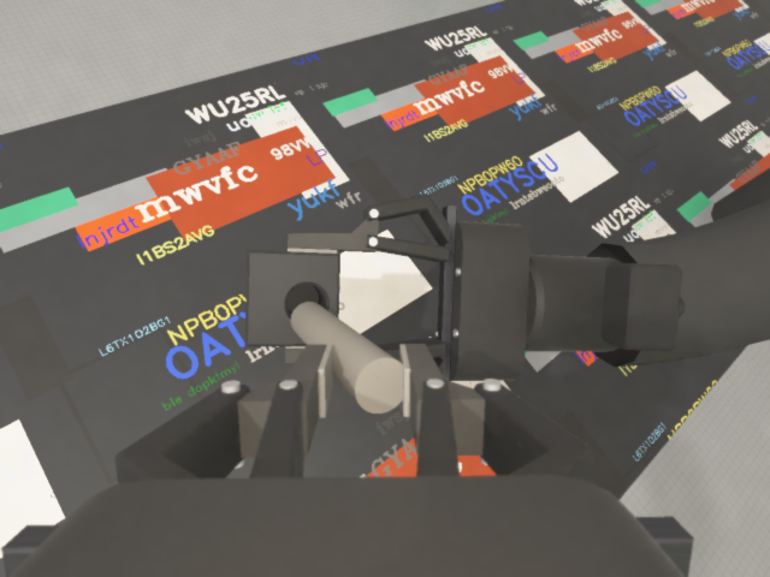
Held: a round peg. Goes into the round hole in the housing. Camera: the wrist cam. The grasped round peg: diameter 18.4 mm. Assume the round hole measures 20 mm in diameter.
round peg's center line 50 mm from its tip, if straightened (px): [319, 333]
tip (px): [308, 319]
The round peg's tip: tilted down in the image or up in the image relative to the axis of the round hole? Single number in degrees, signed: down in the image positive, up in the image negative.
-6
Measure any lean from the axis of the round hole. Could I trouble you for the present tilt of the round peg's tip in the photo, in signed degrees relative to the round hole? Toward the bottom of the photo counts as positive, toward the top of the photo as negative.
-6°
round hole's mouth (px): [307, 304]
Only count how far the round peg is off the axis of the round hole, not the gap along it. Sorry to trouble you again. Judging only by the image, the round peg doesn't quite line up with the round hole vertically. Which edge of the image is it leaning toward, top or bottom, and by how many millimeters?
Bottom, 7.7 mm
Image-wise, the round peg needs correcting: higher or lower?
Higher
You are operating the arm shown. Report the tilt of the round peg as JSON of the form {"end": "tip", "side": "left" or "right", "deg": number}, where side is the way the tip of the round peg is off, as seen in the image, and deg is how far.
{"end": "tip", "side": "left", "deg": 9}
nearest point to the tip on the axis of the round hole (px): [307, 304]
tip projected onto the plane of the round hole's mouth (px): [308, 318]
